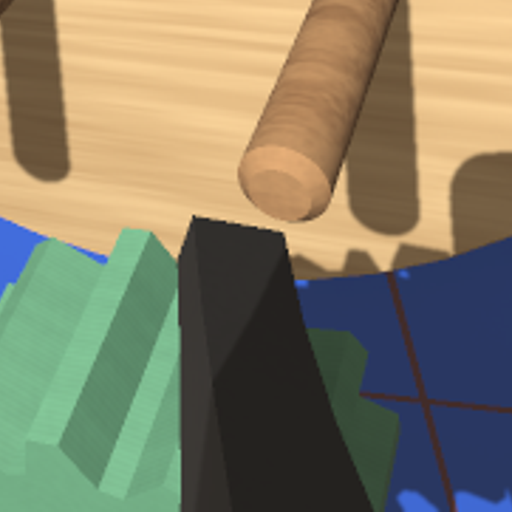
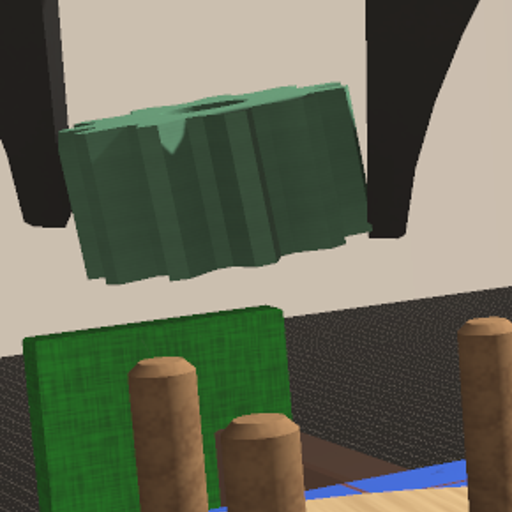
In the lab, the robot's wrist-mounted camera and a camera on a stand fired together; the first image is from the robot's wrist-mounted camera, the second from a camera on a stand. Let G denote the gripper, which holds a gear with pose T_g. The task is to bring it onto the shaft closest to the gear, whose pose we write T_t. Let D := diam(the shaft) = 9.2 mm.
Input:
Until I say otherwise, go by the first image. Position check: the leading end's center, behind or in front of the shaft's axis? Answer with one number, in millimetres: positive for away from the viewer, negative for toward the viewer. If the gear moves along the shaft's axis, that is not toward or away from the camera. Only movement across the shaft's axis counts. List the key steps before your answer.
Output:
The first image: leading end at x=193, y=370, shaft at x=279, y=195
The second image: leading end at x=234, y=250, shaft at x=258, y=418
Let g be the gap along the axis, d the offset away from the first image's camera, and s the offset to the right in the first image
s ≈ -1.2 mm
In the first image it looks 15.4 mm out along the axis: 0.72 g + 0.7 d + 0.01 s = 15.4
In the second image it looks -1.2 mm across the axis (right is positive): -0.99 d - 0.13 s = -1.2
Solving: g = 20.1 mm, d = 1.4 mm
=> 1.4
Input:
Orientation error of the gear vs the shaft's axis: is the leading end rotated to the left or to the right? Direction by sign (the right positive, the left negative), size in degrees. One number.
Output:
-2
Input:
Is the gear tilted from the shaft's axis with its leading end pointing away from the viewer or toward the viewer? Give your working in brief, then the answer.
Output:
If it were straight, the gear would be seen about 54° from end-on
It's seen about 61° from end-on
Its tail end leans 61 - 54 = 7° away from the viewer, so its leading end points toward the viewer
=> Toward
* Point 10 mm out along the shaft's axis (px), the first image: x=248, y=274
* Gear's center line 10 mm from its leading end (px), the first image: x=150, y=488
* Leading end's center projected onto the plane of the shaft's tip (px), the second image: x=248, y=417
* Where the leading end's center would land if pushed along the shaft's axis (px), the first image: x=263, y=199
